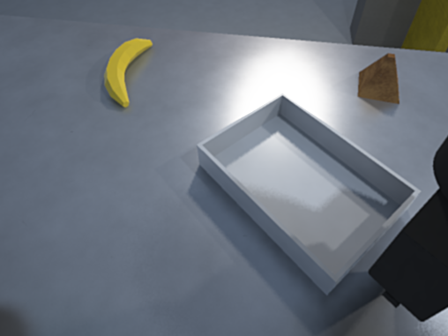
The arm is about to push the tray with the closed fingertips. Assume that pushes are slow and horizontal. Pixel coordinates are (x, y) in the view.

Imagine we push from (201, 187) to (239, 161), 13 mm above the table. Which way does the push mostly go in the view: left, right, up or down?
right

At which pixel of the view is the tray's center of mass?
(300, 180)

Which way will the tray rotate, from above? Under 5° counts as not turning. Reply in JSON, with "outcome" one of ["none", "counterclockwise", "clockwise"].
{"outcome": "clockwise"}
